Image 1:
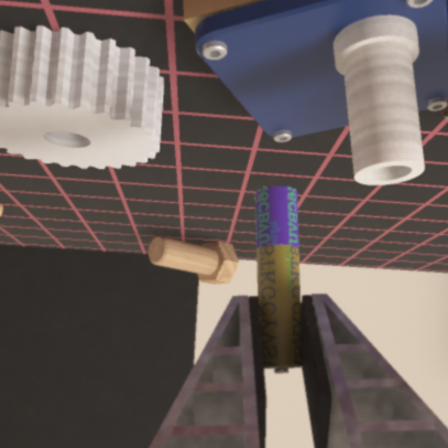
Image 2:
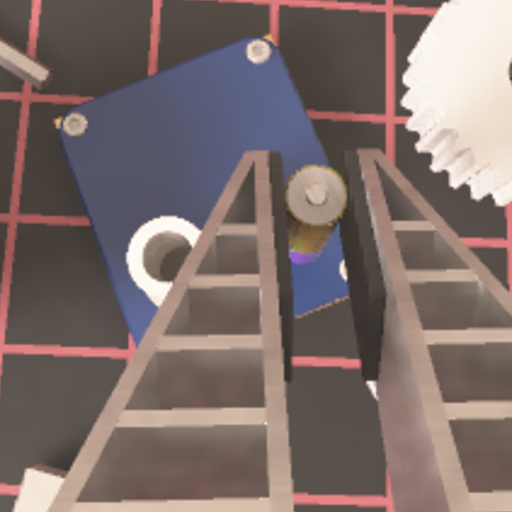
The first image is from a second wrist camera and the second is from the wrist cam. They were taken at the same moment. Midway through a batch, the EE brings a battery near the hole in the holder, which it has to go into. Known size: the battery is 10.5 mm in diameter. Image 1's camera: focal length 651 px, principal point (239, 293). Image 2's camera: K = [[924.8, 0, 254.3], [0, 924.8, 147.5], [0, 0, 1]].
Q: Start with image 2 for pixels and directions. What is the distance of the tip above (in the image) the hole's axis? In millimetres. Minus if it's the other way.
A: 3.5
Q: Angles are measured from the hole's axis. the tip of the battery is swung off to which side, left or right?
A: left
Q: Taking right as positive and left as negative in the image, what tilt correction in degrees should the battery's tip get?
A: 2°
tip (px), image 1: (275, 190)
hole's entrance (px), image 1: (389, 173)
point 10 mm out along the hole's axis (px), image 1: (393, 212)
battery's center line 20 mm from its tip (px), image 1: (278, 269)
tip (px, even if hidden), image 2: (300, 238)
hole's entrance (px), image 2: (167, 256)
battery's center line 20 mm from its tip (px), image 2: (307, 221)
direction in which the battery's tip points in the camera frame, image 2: [-0.01, 0.25, 0.97]
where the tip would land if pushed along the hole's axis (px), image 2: (300, 239)
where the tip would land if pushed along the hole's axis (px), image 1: (275, 184)
